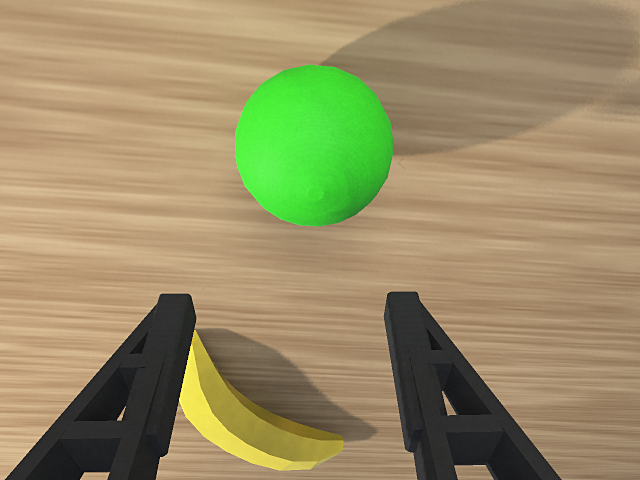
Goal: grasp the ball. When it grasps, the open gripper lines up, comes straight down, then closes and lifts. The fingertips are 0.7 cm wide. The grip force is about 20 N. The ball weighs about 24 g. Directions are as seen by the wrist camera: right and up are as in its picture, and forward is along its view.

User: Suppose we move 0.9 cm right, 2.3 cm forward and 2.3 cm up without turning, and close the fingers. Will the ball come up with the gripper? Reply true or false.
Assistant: false

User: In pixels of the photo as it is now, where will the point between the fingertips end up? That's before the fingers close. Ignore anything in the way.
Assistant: (325, 214)

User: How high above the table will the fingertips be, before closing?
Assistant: 2.7 cm
